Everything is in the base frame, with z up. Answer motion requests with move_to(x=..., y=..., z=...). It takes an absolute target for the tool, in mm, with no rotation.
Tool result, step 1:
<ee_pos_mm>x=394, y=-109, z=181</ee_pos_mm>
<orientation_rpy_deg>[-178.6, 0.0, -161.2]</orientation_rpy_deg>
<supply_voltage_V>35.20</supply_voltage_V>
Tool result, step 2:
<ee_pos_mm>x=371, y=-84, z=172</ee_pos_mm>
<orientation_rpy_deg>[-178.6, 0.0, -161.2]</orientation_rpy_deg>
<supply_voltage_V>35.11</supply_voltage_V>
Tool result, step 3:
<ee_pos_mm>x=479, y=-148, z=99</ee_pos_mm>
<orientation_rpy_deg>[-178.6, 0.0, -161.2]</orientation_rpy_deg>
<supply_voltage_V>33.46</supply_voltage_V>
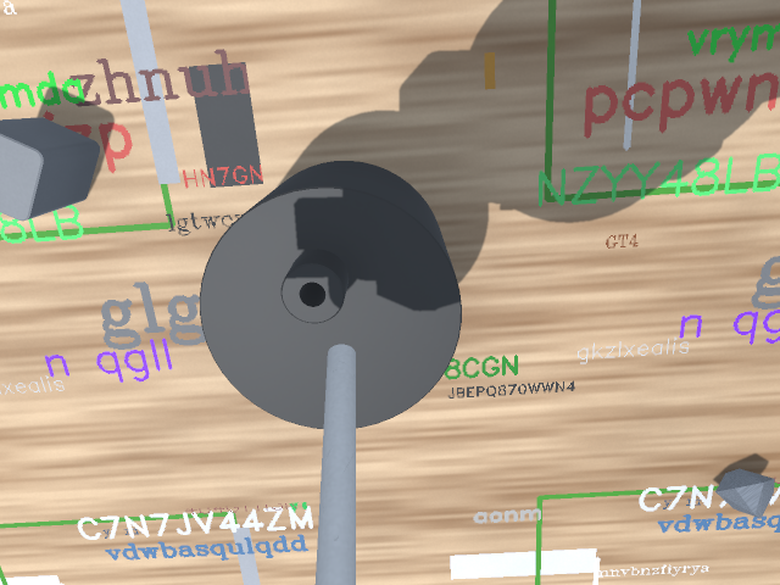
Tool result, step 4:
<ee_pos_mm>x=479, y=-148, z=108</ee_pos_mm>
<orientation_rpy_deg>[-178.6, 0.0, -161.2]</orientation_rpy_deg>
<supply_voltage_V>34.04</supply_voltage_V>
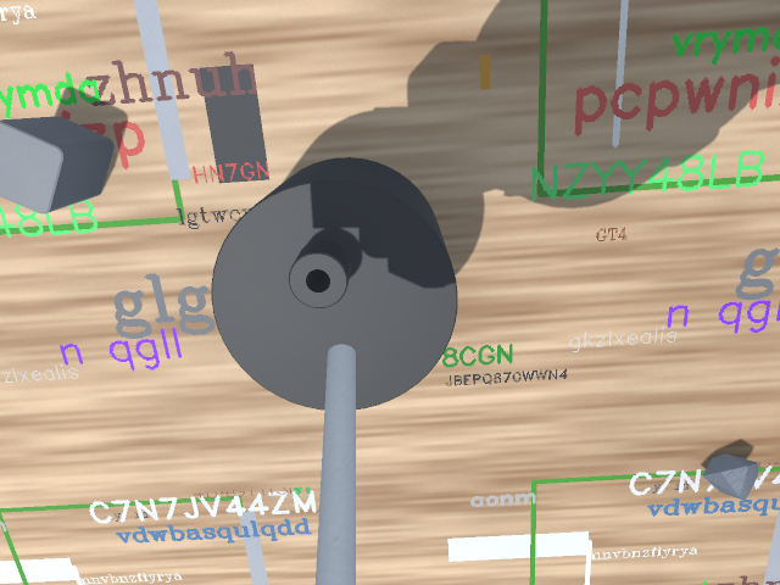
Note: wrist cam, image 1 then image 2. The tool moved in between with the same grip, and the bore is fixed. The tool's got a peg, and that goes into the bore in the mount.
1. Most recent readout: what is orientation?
[-178.6, 0.0, -161.2]
